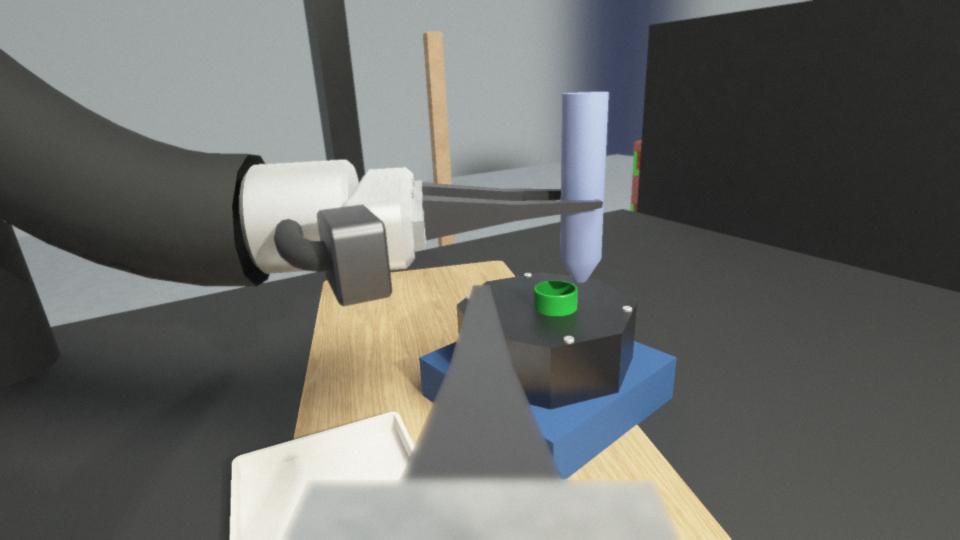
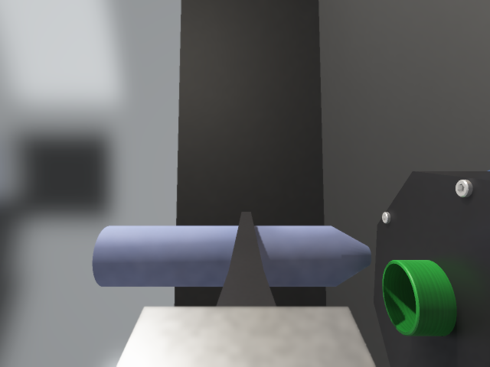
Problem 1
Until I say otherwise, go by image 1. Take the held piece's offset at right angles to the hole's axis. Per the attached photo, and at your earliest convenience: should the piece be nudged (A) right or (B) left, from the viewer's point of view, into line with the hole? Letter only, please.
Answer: B
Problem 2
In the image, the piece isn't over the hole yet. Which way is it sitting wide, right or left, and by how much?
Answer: Right, 15.7 mm
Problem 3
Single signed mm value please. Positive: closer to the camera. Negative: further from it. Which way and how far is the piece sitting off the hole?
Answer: 7.1
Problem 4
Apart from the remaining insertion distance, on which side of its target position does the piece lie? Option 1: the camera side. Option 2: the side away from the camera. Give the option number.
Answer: 1
